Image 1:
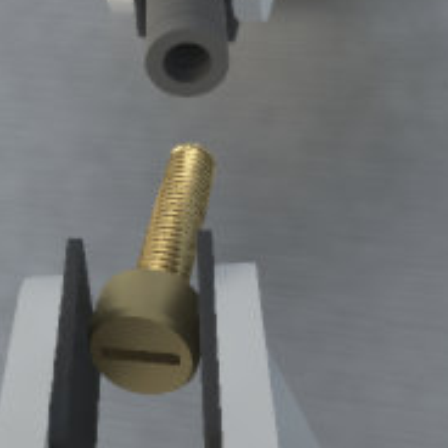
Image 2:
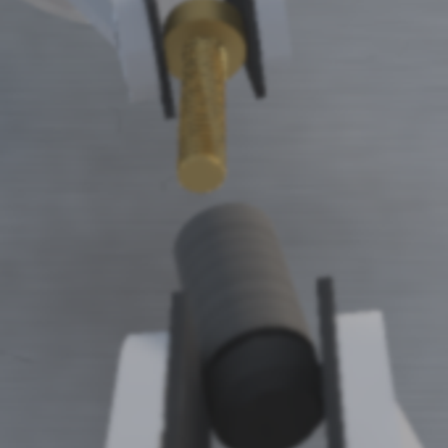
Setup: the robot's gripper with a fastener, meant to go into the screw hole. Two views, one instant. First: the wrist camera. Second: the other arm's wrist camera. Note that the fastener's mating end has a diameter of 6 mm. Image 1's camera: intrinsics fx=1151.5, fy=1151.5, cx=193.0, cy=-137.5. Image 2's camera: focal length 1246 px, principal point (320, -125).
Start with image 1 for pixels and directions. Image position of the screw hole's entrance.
(187, 63)

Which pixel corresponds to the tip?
(193, 162)

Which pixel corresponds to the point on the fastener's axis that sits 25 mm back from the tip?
(150, 319)

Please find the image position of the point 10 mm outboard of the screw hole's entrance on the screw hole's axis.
(188, 111)

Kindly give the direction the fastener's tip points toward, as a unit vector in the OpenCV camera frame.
[0.17, -0.40, 0.90]

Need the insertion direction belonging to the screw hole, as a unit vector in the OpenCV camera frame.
[-0.02, -0.45, 0.90]

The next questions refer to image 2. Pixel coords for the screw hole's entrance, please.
(225, 244)

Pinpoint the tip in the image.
(201, 176)

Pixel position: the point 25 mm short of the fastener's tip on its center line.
(203, 48)

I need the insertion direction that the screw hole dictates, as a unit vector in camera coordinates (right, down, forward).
[0.26, 0.41, -0.87]

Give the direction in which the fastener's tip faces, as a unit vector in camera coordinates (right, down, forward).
[0.07, 0.49, -0.87]

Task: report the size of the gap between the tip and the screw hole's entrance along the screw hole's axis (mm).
15.8 mm

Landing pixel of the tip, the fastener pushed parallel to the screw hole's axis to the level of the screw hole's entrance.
(226, 267)

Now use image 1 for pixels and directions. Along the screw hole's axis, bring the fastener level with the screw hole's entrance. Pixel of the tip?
(190, 82)

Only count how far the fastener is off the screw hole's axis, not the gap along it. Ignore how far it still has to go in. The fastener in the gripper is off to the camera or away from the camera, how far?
Away from the camera, 3.1 mm.

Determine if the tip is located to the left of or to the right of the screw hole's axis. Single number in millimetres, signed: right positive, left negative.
0.3

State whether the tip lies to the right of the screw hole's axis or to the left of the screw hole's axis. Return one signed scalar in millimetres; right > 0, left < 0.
0.3

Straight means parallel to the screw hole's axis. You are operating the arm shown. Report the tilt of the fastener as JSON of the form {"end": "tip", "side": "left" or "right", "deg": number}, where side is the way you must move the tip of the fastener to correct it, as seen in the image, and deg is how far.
{"end": "tip", "side": "left", "deg": 11.2}

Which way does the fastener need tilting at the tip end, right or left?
Left

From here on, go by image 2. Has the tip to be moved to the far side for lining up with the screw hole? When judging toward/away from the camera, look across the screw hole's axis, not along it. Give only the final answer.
No

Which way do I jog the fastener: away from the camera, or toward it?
toward

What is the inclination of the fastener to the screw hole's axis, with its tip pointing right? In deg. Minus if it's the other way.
-11.3

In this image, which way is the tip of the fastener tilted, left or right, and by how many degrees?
Left, 11.3 degrees
